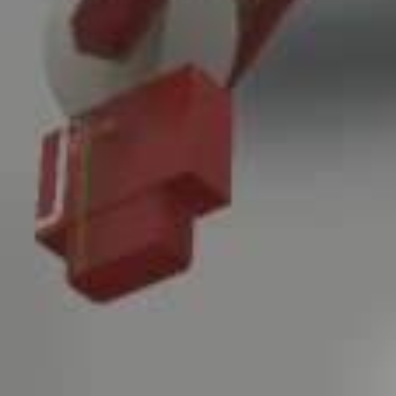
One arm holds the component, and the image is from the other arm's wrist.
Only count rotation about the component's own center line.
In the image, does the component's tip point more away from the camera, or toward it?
Toward
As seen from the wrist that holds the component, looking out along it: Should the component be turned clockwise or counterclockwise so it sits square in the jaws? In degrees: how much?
Counterclockwise, 23.0°
